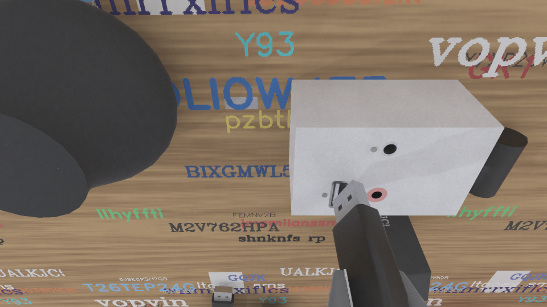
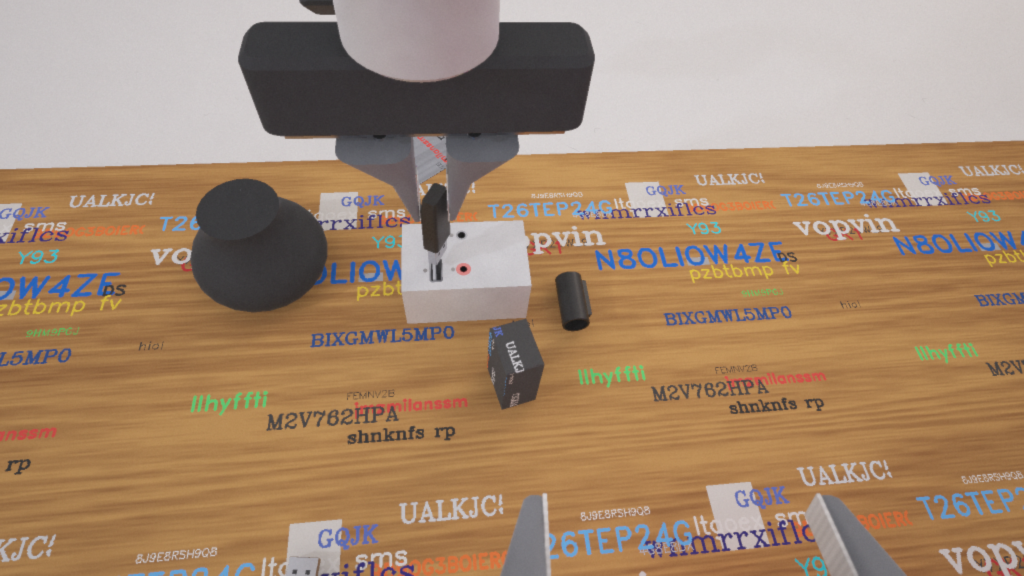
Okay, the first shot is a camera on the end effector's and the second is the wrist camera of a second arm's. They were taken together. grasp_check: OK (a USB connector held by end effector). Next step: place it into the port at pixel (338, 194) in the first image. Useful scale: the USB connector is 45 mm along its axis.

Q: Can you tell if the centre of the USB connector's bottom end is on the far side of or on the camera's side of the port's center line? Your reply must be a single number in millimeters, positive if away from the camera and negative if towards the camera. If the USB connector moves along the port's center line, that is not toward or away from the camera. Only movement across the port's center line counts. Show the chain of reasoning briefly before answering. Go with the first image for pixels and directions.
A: The first image: tip at (347,192), port at (338,194)
The second image: tip at (437,255), port at (435,270)
Let g be the gap along the axis, d the offset away from the first image's camera, and s the offset to the right in the first image
s ≈ 3.0 mm
In the first image it looks -0.3 mm out along the axis: 0.74 g + 0.68 d - 0.01 s = -0.3
In the second image it looks 7.4 mm out along the axis: 0.56 g - 0.81 d + 0.19 s = 7.4
Solving: g = 4.5 mm, d = -5.3 mm
Final answer: -5.3
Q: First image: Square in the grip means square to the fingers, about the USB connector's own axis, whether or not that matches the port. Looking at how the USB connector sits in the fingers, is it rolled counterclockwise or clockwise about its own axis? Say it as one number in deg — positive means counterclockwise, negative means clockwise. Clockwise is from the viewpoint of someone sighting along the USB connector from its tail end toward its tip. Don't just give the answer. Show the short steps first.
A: Across its tip, its midline runs from (337,203) to (357,181)
Square in the fingers, that would run from (344,204) to (349,179)
So it's rolled about 28° clockwise
Final answer: -28
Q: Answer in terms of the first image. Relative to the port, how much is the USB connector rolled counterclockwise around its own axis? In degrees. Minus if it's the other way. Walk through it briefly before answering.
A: Across its tip, its midline runs from (337,203) to (357,181)
Matched to the port, that would run from (344,204) to (349,179)
So it's rolled about 28° clockwise
Final answer: -28
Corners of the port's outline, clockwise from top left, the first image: (334,182), (348,182), (343,206), (330,206)
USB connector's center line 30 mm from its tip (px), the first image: (368,272)
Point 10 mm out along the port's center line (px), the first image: (343,216)
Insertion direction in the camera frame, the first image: [0.00, -0.64, 0.77]
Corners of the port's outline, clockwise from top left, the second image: (430,260), (440,259), (441,280), (431,281)
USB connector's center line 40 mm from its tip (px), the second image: (434,201)
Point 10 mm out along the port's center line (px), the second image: (434,258)
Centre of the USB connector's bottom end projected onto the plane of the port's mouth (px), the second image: (438,260)
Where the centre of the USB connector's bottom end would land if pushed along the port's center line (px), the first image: (344,183)
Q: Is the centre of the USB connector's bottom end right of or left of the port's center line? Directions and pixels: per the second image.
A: Right
